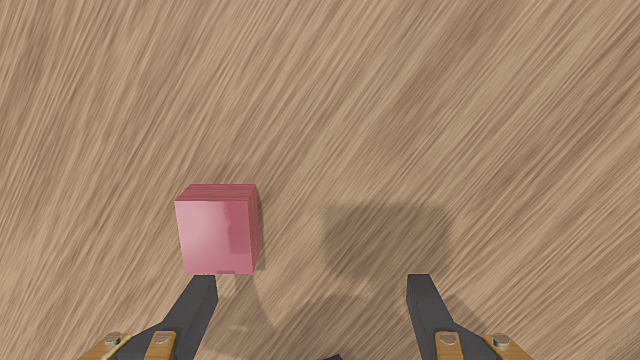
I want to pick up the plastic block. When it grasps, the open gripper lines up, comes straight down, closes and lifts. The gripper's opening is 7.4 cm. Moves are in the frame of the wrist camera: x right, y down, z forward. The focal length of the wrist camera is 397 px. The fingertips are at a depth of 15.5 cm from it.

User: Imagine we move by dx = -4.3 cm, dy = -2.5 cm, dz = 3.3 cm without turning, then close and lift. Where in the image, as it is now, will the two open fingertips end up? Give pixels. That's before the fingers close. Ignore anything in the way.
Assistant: [145, 216] and [300, 214]

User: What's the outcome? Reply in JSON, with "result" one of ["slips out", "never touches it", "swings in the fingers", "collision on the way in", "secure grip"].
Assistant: {"result": "secure grip"}
